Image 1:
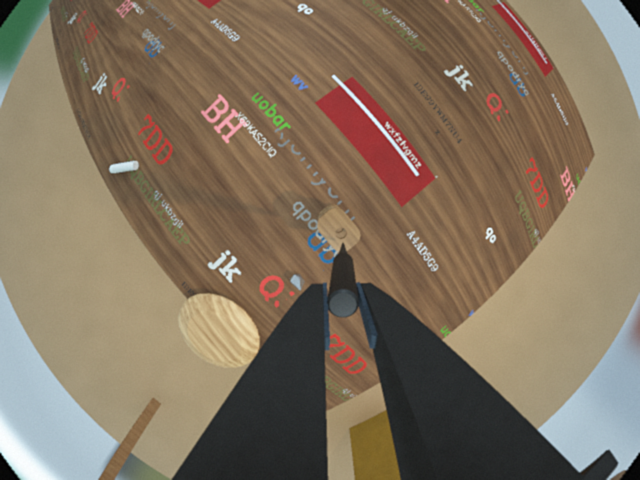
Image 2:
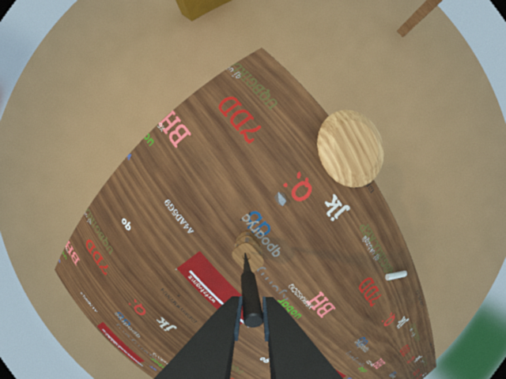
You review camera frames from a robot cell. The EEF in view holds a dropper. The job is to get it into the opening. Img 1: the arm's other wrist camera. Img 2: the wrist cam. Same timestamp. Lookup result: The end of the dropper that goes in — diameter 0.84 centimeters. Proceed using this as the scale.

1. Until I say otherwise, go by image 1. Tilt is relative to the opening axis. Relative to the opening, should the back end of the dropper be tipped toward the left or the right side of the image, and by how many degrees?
Toward the right side, 5 degrees
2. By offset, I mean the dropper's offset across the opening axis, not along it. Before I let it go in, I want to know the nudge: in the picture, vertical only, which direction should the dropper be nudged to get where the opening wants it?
Up
